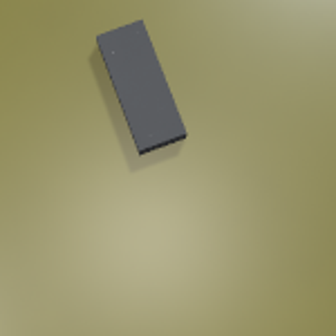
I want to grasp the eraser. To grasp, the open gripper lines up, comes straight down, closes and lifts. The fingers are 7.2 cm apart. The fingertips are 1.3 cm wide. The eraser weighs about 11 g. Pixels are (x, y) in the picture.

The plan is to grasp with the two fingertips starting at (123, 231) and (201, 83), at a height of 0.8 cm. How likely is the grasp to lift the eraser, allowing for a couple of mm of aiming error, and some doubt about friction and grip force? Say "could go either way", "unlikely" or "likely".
unlikely
